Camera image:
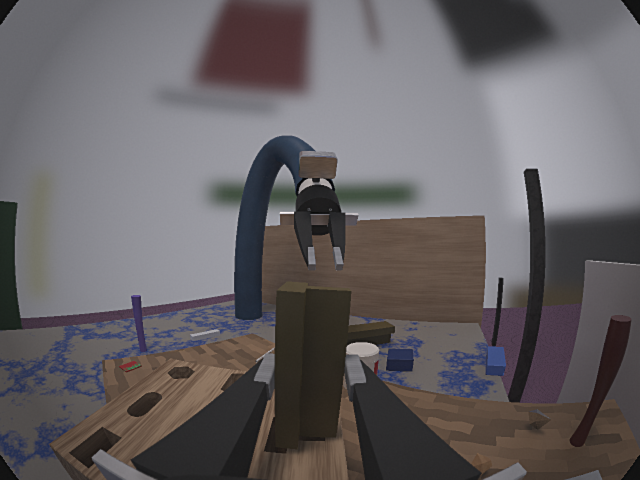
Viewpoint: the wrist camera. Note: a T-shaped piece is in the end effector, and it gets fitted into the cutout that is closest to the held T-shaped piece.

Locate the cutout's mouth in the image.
(296, 435)
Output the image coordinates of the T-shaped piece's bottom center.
(307, 431)
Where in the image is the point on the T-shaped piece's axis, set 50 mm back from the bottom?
(311, 373)
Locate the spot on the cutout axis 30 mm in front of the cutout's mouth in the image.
(294, 404)
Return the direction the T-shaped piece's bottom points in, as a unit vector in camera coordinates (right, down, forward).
[-0.06, 1.00, -0.06]
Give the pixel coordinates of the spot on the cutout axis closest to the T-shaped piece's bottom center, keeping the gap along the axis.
(296, 431)
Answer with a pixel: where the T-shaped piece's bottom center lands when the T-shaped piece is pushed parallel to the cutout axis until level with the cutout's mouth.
(307, 435)
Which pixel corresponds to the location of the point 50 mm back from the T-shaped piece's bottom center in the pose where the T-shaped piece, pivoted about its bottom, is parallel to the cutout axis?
(306, 374)
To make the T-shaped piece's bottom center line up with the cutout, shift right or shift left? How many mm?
Left, 8 mm
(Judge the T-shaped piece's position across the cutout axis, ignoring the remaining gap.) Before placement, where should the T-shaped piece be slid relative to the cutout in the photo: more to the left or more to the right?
It should be slid more to the left.
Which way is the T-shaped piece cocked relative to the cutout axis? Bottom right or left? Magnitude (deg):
Left, 3.6 deg
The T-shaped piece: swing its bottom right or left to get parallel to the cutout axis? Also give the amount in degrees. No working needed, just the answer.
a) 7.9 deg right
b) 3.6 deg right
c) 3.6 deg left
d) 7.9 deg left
b
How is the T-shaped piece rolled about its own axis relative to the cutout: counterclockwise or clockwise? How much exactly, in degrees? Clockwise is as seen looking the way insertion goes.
0.0 deg
